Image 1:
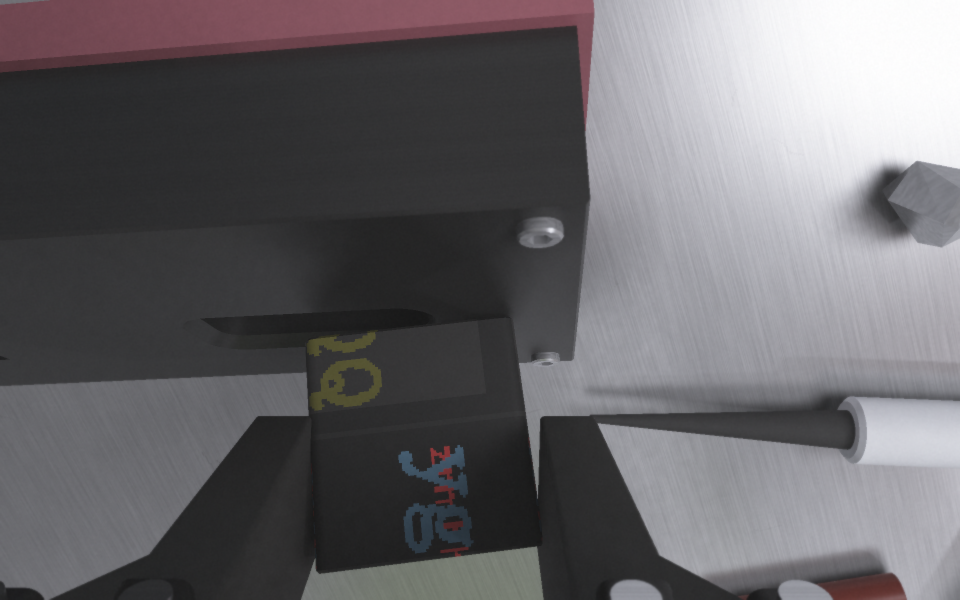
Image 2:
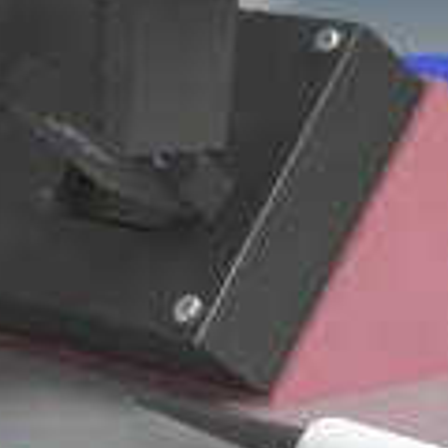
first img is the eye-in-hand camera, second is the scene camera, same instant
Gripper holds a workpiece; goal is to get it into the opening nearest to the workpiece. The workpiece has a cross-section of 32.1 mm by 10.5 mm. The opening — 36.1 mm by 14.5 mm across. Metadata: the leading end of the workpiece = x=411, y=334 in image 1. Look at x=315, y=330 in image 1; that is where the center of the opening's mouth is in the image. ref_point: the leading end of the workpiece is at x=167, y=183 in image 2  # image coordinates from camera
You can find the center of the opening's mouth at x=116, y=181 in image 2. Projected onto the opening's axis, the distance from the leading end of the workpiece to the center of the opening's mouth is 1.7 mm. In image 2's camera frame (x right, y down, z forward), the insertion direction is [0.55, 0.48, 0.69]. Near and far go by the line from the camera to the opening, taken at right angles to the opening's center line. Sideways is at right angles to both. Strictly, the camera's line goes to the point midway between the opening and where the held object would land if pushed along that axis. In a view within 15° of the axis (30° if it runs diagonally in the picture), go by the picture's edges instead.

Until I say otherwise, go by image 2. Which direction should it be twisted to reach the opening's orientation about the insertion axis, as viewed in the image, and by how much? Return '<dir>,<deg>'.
counterclockwise,5.7

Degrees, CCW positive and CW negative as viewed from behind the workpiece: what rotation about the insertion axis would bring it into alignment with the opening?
5.7°

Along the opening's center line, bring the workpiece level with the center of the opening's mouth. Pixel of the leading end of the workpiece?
x=172, y=187

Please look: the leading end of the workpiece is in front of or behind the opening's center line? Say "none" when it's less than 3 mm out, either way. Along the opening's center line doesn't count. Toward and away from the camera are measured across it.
in front

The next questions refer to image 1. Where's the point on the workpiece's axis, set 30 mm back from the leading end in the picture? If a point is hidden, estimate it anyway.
x=429, y=531

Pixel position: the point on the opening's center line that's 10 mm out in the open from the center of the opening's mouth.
x=312, y=391

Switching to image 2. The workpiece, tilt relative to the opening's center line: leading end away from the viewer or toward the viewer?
away

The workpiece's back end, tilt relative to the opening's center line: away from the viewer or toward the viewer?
toward

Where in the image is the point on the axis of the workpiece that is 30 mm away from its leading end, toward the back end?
x=76, y=104

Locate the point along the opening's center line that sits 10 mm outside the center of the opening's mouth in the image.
x=84, y=154

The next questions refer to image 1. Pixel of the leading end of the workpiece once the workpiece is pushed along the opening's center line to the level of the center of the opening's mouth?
x=411, y=324

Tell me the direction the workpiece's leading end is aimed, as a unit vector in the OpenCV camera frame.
[-0.12, -0.94, 0.31]
